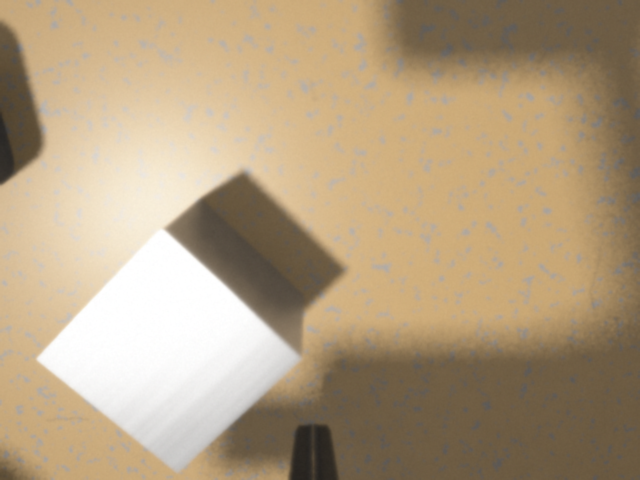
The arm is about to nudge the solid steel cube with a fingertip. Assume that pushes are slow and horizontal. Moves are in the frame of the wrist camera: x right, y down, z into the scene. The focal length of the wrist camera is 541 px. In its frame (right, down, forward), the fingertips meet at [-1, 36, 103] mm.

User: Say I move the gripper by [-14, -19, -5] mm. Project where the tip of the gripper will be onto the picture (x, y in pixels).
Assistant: [236, 337]

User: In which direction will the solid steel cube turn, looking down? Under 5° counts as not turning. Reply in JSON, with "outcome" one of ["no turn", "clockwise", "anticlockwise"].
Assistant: {"outcome": "anticlockwise"}
